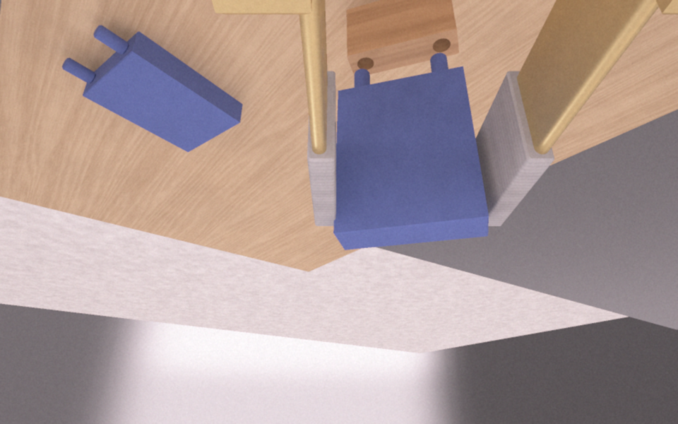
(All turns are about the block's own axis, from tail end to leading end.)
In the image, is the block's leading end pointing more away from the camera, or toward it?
away

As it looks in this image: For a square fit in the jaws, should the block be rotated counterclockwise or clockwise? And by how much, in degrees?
clockwise, 16°

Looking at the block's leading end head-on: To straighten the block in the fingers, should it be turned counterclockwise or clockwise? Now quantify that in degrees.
counterclockwise, 16°
